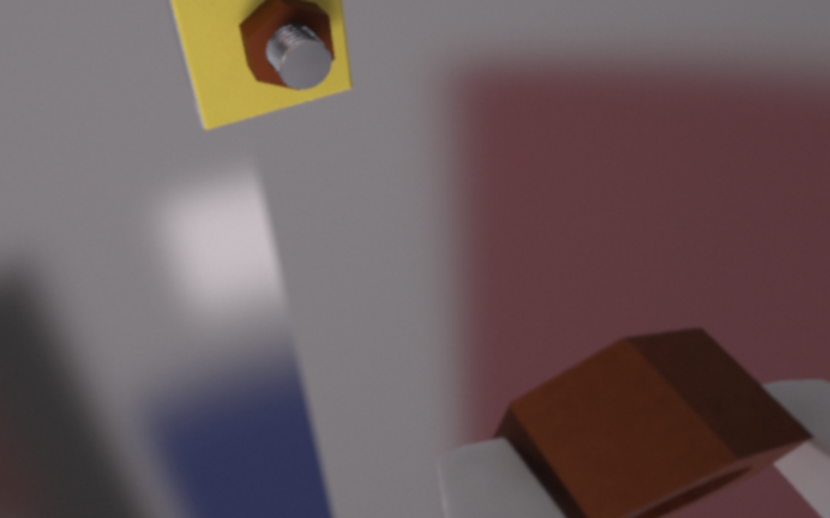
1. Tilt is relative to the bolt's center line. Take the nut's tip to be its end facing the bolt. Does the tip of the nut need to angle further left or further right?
Further right
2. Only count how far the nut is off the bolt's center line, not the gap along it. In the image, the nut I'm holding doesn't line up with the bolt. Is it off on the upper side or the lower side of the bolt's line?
upper
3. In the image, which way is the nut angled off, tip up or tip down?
Tip up
